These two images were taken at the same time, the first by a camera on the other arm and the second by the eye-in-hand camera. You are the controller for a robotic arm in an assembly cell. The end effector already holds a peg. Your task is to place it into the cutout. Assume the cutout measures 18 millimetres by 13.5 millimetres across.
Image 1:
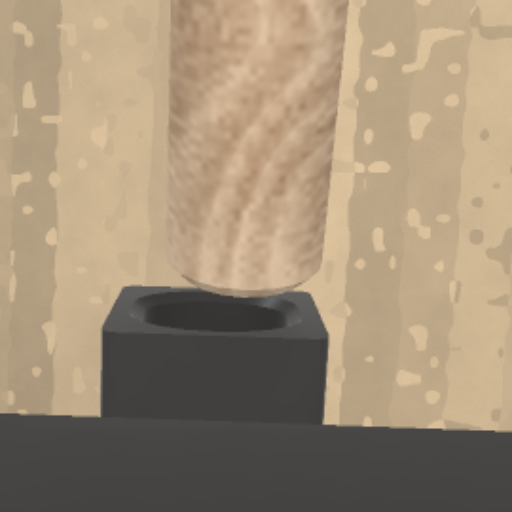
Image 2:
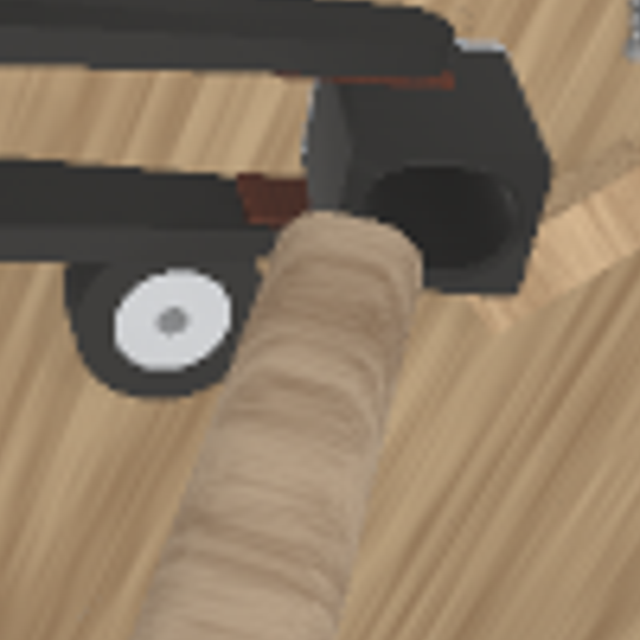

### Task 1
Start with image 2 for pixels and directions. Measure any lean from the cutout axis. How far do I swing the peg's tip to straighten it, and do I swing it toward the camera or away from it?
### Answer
6°, toward the camera

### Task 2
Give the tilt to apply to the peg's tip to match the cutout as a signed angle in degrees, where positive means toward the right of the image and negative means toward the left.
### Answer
-15°

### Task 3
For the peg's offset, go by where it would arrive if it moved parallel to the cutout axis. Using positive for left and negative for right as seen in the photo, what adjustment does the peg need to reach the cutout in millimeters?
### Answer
-10.6 mm

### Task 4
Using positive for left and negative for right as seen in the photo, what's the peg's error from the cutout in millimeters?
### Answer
+10.6 mm

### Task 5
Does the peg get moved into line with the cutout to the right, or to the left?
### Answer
right
